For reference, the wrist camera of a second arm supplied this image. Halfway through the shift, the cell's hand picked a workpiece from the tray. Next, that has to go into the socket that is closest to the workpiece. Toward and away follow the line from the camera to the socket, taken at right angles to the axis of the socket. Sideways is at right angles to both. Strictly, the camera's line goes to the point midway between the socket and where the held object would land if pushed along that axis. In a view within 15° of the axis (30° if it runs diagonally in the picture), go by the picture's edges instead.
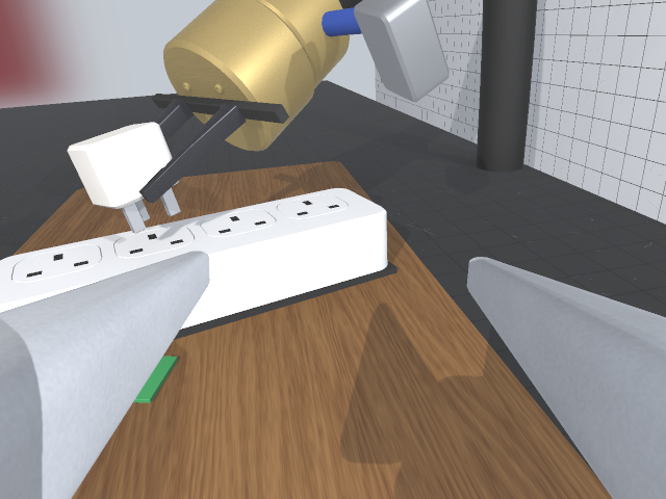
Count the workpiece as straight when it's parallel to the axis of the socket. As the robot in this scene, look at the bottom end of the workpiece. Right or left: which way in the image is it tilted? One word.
right
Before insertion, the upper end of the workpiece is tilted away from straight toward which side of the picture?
Left
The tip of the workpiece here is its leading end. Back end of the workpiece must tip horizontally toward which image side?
Right
